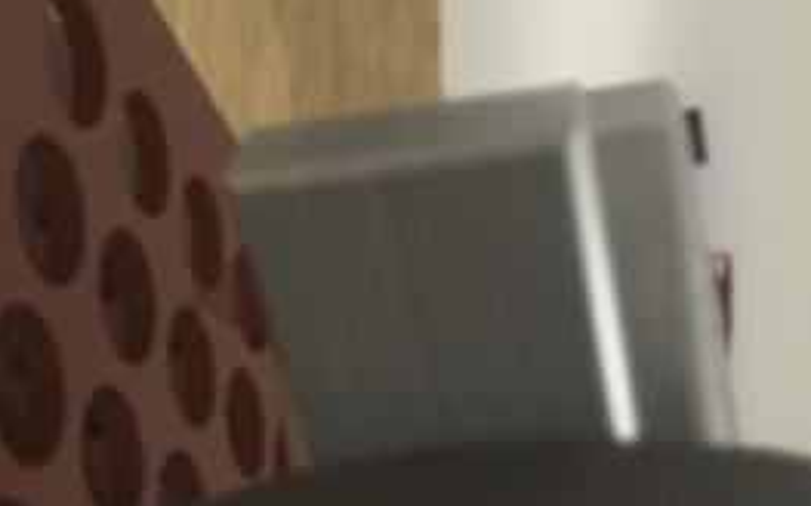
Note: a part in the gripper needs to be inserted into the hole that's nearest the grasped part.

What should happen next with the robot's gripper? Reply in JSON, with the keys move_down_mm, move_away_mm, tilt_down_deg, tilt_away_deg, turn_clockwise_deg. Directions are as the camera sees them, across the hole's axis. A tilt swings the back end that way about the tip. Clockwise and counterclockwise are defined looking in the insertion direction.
{"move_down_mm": 0.0, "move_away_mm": 0.1, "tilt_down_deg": -11, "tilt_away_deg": -3, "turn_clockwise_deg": 0}

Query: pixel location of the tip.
[197, 289]

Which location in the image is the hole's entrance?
[128, 297]

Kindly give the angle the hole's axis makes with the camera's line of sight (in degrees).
66

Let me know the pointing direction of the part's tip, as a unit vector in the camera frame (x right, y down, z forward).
[-1.00, -0.05, 0.03]

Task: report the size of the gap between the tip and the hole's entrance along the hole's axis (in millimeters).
8.5

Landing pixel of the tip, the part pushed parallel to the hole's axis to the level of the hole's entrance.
[128, 297]
